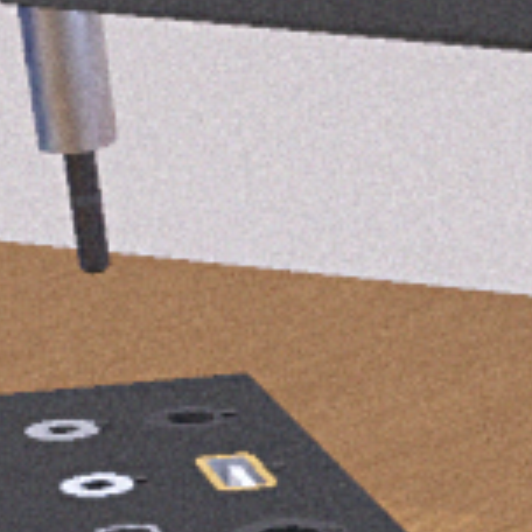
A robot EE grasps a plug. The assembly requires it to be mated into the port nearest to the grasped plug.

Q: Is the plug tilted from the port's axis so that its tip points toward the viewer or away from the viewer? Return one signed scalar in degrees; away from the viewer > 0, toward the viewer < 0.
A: 7
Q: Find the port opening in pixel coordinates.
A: (97, 485)
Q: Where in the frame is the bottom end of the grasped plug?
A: (95, 270)
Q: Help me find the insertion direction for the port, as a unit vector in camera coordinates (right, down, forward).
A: [0.04, 0.91, 0.41]
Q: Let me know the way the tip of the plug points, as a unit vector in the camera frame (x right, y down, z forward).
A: [0.11, 0.85, 0.52]
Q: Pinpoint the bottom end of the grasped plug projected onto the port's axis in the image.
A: (84, 272)
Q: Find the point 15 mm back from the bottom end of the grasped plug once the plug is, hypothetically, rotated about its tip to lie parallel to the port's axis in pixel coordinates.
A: (87, 128)
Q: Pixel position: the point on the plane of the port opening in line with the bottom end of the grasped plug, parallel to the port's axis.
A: (108, 482)
